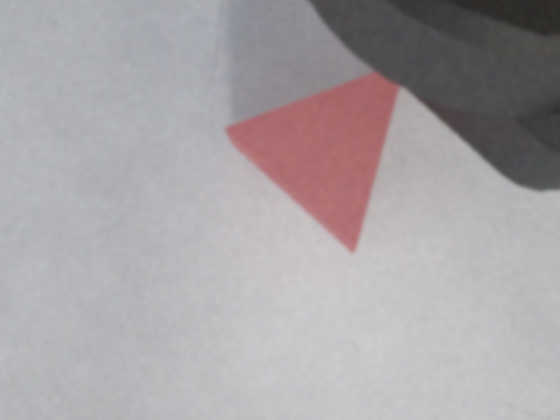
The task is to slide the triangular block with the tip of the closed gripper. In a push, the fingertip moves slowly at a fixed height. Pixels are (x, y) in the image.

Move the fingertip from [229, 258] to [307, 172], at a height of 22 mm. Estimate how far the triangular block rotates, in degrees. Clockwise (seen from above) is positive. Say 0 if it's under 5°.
0
